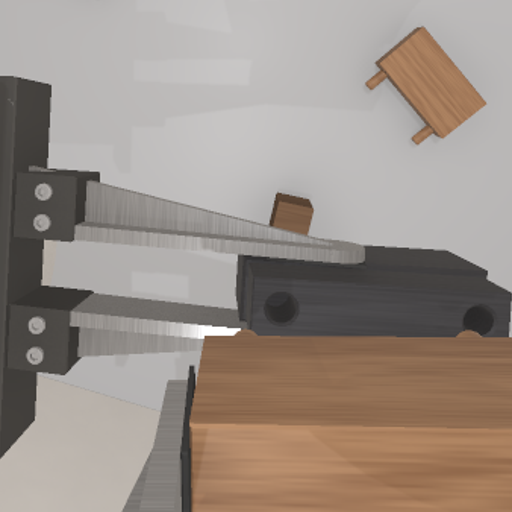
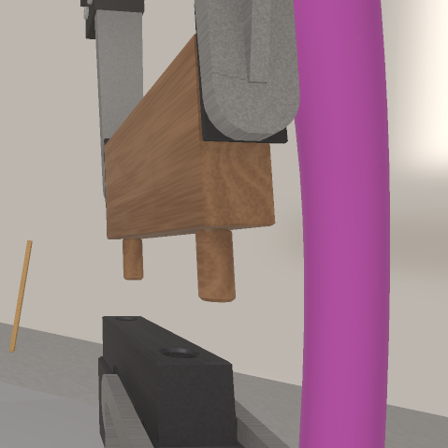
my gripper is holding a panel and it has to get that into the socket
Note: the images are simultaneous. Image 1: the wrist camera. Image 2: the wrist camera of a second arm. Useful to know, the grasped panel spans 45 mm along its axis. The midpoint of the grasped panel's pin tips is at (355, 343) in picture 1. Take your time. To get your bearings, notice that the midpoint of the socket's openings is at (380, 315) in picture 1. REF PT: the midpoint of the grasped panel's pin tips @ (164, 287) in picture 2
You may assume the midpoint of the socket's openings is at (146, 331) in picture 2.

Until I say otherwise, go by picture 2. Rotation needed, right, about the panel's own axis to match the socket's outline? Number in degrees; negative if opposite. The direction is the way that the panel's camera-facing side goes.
-4.4

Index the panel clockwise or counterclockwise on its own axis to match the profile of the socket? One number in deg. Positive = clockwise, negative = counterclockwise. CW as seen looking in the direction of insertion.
+4.4
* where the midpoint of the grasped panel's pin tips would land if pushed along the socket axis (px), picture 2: (166, 338)

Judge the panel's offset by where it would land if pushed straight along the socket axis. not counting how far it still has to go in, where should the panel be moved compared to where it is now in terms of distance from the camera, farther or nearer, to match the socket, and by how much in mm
farther, 7.7 mm

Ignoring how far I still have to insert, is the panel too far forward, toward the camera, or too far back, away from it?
It's too far forward.

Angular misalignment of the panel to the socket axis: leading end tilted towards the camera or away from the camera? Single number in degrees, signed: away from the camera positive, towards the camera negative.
+2.8

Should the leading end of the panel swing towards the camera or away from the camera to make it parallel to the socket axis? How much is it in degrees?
towards, 2.8 degrees
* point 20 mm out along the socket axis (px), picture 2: (143, 256)
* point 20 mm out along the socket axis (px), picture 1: (412, 350)
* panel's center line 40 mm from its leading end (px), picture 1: (418, 453)
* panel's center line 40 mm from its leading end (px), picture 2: (157, 129)
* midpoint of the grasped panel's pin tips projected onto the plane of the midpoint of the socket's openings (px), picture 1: (341, 322)
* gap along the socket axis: 12.2 mm

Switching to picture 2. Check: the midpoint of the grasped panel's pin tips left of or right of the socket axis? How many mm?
right, 4.8 mm
